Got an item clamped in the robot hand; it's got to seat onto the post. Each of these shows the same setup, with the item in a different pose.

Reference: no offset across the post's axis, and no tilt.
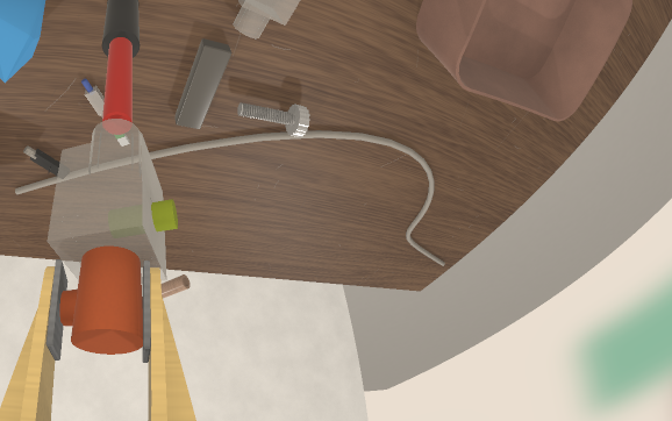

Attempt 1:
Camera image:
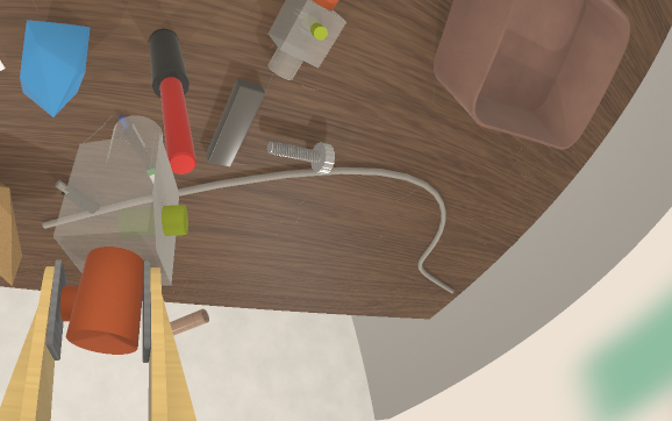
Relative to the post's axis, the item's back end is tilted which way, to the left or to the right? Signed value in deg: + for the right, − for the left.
-7.6
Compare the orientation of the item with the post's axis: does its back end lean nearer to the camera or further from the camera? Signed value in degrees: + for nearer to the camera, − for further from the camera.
-5.9
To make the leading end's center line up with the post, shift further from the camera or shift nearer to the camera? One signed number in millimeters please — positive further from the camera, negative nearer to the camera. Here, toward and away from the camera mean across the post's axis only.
17.3

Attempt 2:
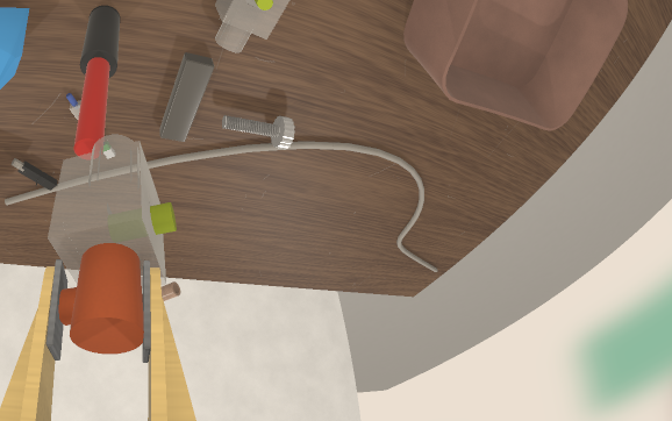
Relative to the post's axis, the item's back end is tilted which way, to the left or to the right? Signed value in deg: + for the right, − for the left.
-0.5
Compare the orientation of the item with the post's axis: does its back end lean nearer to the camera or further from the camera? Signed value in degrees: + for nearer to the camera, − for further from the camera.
8.3
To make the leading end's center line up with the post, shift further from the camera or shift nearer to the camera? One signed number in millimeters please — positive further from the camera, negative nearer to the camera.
1.7

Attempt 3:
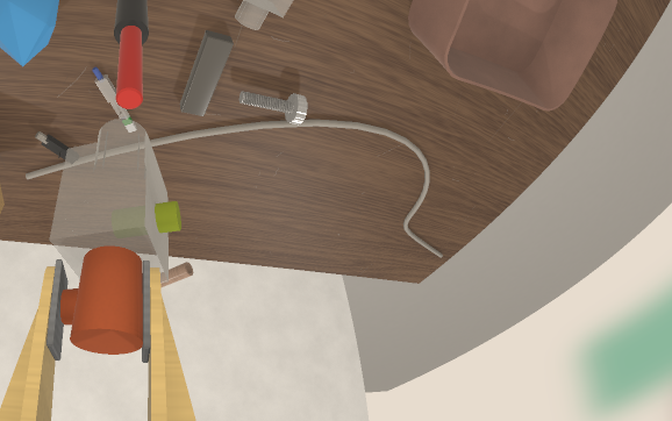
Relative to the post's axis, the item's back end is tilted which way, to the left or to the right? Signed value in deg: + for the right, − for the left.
-1.3
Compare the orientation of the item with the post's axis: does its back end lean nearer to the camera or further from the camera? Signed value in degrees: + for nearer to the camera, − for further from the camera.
0.0
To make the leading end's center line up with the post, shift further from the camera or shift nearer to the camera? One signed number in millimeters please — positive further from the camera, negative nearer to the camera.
2.9

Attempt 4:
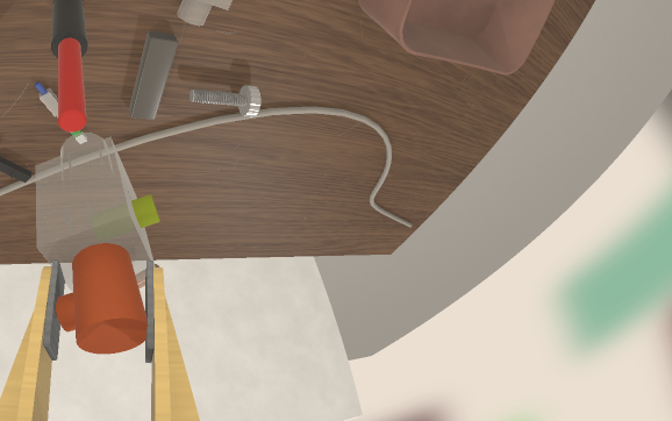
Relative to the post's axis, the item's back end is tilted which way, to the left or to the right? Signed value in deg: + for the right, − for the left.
2.4
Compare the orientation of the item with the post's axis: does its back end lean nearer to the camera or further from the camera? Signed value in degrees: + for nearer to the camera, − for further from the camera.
7.0
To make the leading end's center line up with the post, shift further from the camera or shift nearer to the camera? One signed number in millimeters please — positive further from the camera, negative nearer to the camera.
-3.9

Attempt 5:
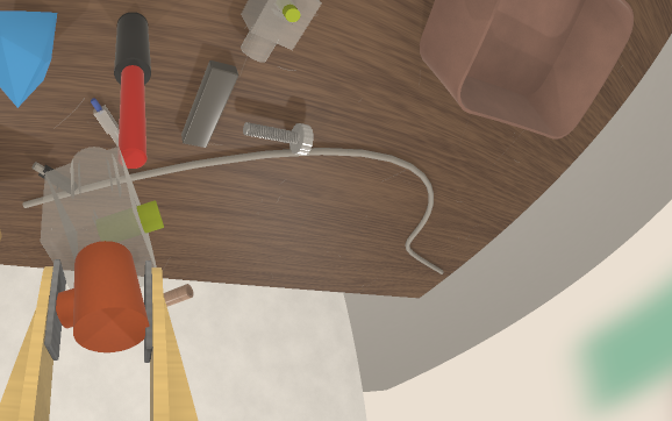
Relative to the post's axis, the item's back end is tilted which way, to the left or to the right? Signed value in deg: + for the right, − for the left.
6.7
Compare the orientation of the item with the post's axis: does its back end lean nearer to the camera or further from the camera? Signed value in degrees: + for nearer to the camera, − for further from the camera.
14.6
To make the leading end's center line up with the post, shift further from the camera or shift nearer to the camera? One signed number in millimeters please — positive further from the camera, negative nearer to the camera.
-1.2

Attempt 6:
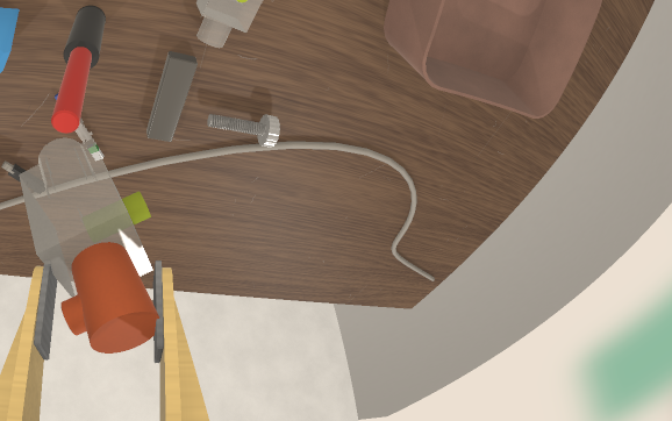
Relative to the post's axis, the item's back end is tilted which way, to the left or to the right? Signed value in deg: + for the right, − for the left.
17.5
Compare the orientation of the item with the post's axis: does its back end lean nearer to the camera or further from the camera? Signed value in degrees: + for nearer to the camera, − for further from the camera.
8.5
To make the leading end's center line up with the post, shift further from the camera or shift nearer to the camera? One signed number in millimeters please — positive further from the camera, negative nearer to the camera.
-4.9

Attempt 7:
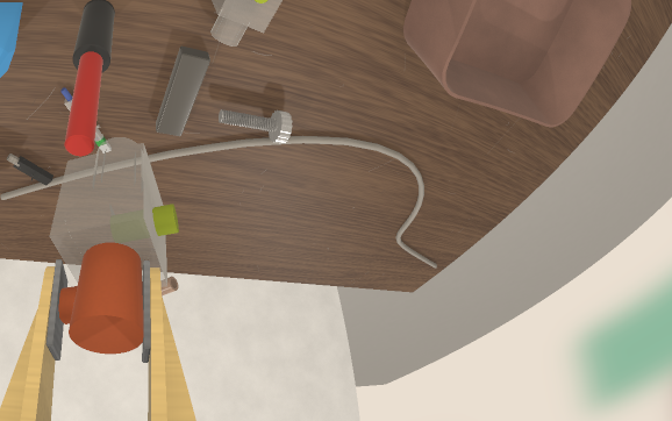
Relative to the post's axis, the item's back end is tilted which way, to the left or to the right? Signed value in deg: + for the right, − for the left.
-2.1
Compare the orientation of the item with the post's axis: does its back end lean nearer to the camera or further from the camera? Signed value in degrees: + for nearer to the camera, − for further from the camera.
10.4
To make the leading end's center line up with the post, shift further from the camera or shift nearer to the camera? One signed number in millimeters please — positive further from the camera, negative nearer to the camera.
-1.6
